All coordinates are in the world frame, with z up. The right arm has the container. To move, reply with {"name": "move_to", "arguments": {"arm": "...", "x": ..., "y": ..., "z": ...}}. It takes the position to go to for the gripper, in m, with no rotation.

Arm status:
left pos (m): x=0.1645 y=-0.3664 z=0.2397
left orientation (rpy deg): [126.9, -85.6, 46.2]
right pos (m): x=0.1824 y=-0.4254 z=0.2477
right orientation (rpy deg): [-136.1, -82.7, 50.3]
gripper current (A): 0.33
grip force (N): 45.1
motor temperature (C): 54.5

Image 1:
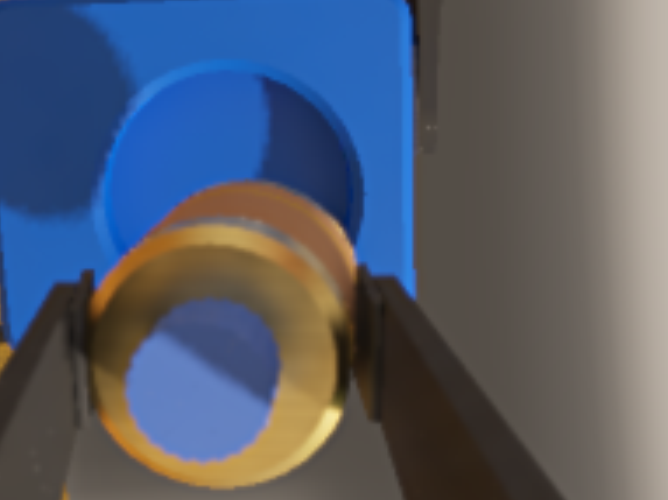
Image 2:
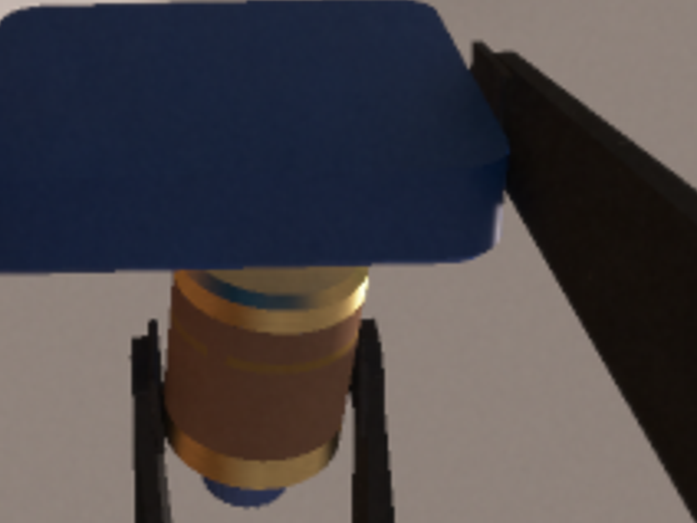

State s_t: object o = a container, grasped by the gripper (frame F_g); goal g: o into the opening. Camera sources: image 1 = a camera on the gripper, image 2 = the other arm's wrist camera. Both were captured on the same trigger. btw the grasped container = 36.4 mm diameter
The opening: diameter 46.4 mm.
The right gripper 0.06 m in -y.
{"name": "move_to", "arguments": {"arm": "right", "x": 0.1824, "y": -0.4854, "z": 0.2477}}
